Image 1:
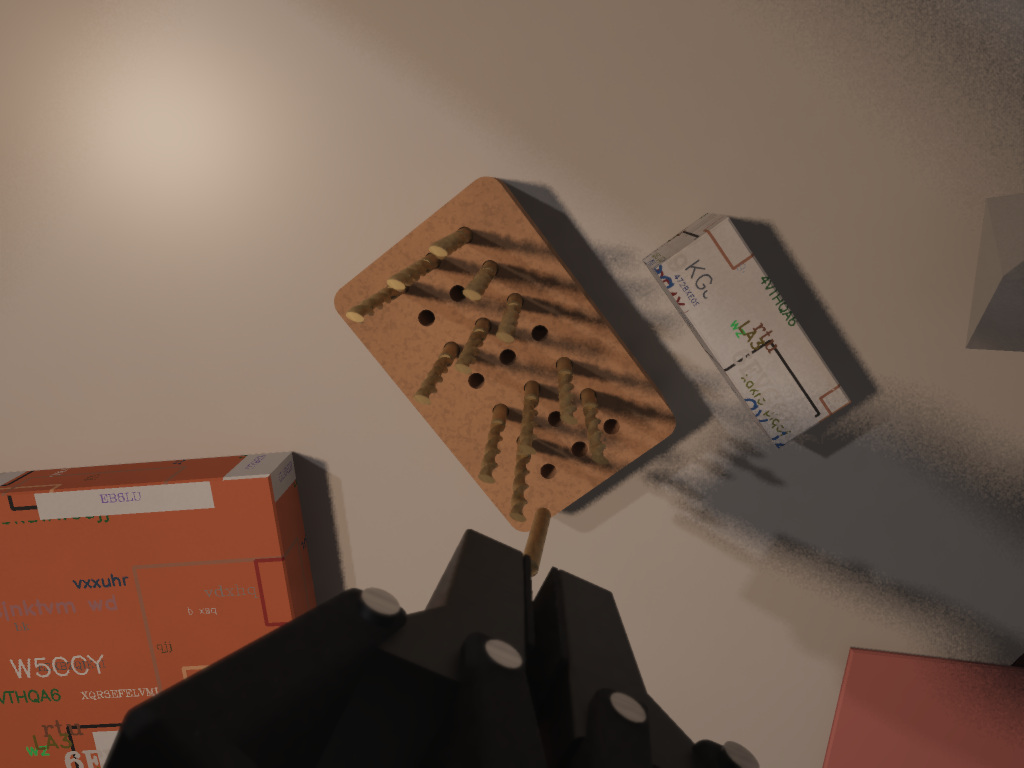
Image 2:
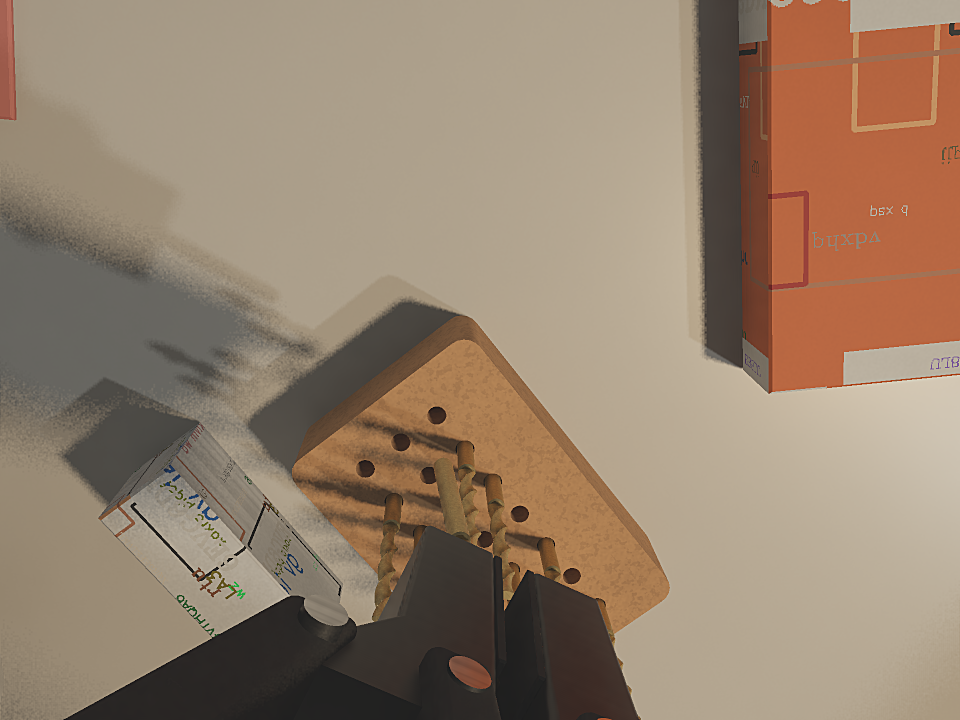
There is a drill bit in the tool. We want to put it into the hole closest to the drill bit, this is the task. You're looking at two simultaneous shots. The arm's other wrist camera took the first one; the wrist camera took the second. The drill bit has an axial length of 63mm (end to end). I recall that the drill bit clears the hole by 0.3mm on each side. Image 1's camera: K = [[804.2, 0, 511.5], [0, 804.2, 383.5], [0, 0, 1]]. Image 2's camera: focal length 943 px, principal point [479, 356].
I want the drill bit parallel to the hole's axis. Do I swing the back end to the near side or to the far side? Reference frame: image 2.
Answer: near side

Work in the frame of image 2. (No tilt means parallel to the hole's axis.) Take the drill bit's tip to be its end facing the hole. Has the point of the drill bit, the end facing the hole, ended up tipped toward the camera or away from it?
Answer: Toward the camera

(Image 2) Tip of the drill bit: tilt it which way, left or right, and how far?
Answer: 5° to the right

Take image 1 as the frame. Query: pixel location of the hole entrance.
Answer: [548, 471]

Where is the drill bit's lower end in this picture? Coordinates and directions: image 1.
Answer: [543, 514]

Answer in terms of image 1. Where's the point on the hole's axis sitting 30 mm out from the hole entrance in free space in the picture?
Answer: [548, 519]

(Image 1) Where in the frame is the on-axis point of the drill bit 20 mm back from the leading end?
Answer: [533, 551]

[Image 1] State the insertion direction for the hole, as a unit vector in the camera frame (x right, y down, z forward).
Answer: [0.04, -0.24, 0.97]

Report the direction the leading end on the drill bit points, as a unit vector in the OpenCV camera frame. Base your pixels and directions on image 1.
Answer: [0.13, -0.20, 0.97]

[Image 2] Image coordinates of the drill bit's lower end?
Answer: [442, 465]

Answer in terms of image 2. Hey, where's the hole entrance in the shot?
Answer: [436, 415]

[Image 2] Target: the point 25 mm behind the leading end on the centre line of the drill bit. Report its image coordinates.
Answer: [457, 532]

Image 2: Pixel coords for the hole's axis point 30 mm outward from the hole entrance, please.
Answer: [436, 471]

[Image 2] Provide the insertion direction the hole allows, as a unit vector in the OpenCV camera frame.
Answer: [-0.04, -0.28, 0.96]

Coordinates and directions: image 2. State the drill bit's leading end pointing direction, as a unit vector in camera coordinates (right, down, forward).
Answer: [-0.13, -0.31, 0.94]

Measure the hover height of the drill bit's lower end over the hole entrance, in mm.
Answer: 27 mm

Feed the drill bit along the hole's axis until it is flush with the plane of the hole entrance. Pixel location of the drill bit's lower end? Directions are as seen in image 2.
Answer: [442, 415]

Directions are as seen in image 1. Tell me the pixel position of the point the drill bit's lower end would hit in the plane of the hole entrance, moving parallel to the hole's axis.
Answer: [543, 471]
